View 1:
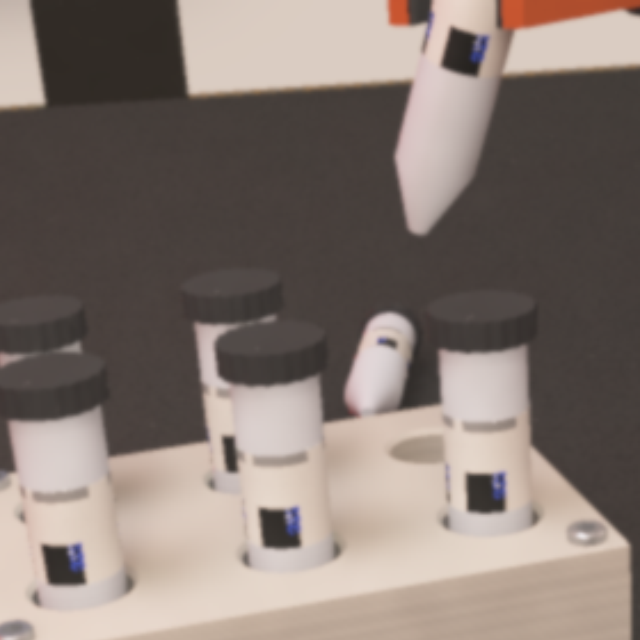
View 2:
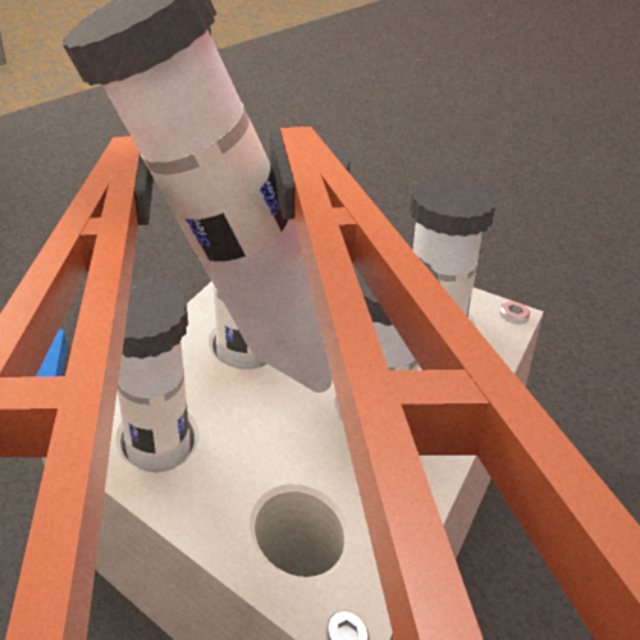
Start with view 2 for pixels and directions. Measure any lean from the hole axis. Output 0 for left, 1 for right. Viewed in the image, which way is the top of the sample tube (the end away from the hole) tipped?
0

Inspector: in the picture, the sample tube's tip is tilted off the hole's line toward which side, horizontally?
Right

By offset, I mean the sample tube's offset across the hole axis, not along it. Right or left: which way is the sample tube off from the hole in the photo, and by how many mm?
Right, 2.9 mm

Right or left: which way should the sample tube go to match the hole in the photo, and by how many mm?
Left, 2.9 mm

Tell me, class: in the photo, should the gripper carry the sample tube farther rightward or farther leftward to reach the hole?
It should carry it farther leftward.

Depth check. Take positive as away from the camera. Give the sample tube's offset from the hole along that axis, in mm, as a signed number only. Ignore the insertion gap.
-2.2
